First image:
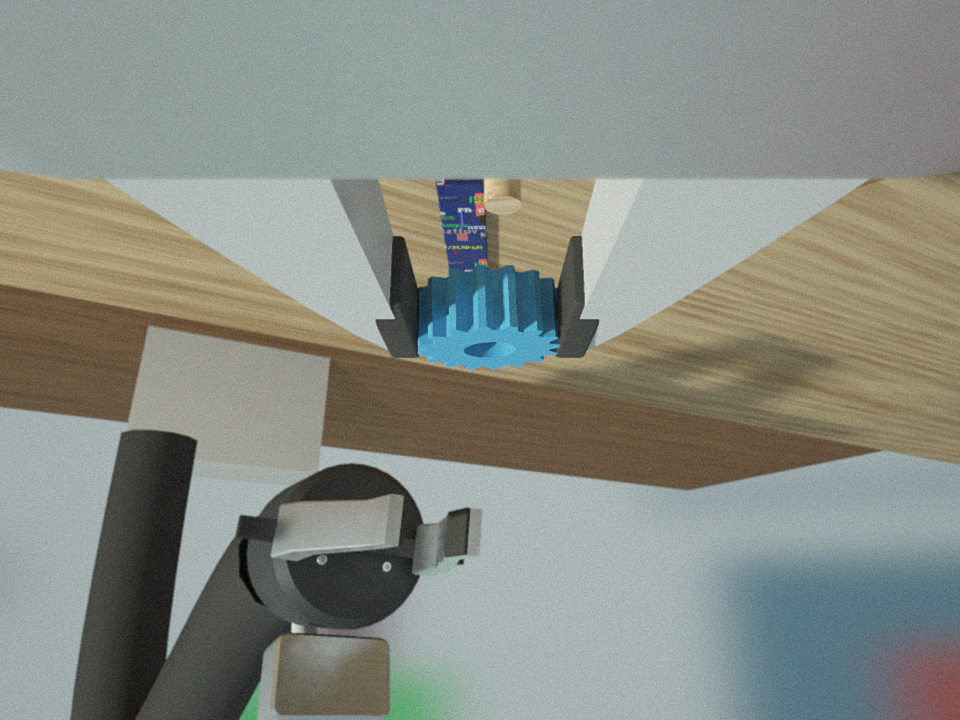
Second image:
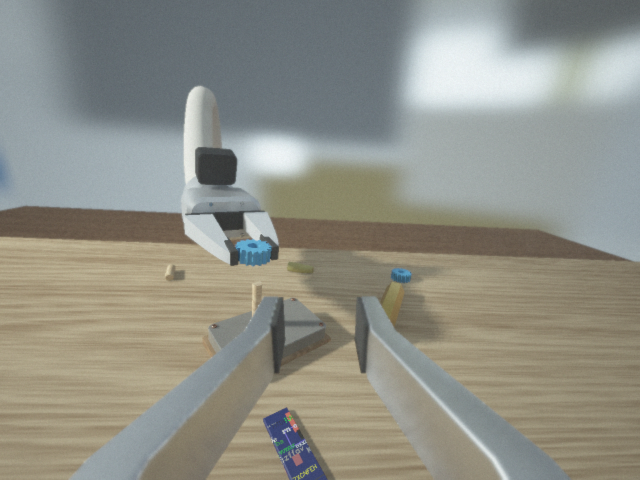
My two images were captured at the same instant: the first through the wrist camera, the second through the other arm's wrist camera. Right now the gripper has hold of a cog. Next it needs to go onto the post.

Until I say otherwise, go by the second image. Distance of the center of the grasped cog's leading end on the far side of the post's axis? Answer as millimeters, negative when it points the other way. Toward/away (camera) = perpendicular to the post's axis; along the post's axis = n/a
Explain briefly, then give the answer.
The second image: leading end at [253, 258], post at [257, 283]
The first image: leading end at [487, 293], post at [502, 205]
Let g be the gap along the axis, d the offset away from the second image's camera, and s the offset to the right in the second image
s ≈ -4.5 mm
In the second image it looks 21.3 mm out along the axis: 0.86 g + 0.51 d + 0.01 s = 21.3
In the first image it looks 18.4 mm out along the axis: 0.87 g - 0.46 d + 0.17 s = 18.4
Solving: g = 23.3 mm, d = 2.5 mm
Final answer: 2.5
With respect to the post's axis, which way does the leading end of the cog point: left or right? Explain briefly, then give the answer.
Leading end at [253, 258]
10 mm back along its center line: [253, 248]
If it were straight, that would be at [253, 248]
The difference has a component of 0.4 px right
At about 1.19 px/mm, that's 0.4 / 1.19 = 0.3 mm
Its tail end leans asin(0.3 / 10) = 2° that way, so its leading end points left
Final answer: Left
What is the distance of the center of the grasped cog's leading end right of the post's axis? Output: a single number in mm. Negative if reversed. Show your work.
Leading end at [253, 258], post at [257, 283]
Gap along the axis ≈ 23.4 mm
Pushed straight on, it lands at [252, 281]
Its miss has a component of 5.1 px left
Scale that way ≈ 1.13 px/mm
Offset = 5.1 / 1.13 = 4.5 mm
Final answer: -4.5
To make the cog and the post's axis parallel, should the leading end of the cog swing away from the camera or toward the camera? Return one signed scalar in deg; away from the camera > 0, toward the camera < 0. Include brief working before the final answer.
If it were straight, the cog would be seen about 64° from end-on
It's seen about 65° from end-on
Its tail end leans 65 - 64 = 1° away from the camera, so its leading end points toward the camera
Final answer: 1
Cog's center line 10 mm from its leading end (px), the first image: [489, 338]
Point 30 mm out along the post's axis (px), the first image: [503, 328]
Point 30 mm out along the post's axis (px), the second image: [258, 253]
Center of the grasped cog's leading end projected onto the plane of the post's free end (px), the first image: [487, 196]
